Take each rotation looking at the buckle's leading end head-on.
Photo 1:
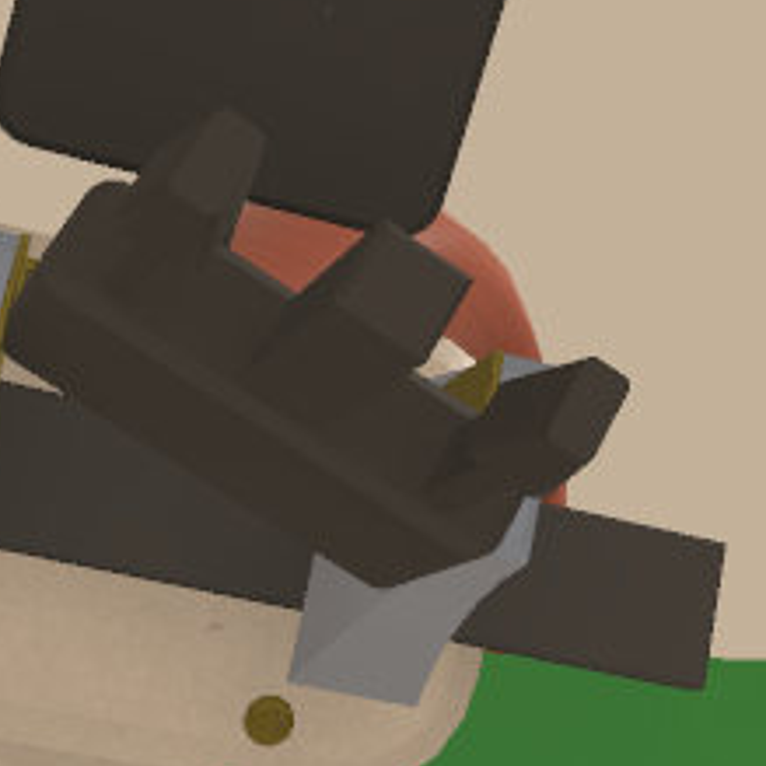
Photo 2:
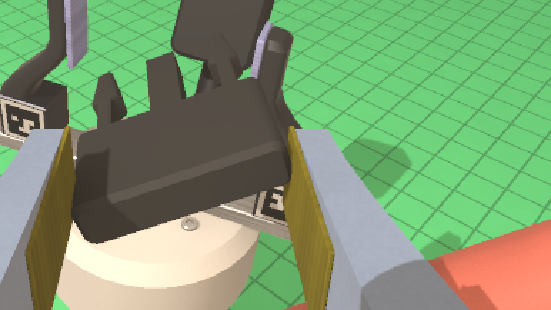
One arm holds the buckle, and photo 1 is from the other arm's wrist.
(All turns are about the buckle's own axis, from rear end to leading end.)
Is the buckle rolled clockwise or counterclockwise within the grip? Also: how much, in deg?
Clockwise, 19°
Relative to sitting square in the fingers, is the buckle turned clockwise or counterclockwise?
Clockwise
